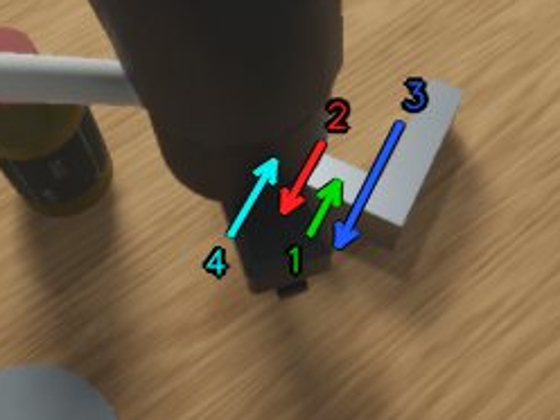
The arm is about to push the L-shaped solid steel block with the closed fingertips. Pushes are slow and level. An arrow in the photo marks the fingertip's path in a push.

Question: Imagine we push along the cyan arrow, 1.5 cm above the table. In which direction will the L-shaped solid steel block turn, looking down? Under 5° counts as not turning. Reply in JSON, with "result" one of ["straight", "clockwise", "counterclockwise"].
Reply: {"result": "clockwise"}
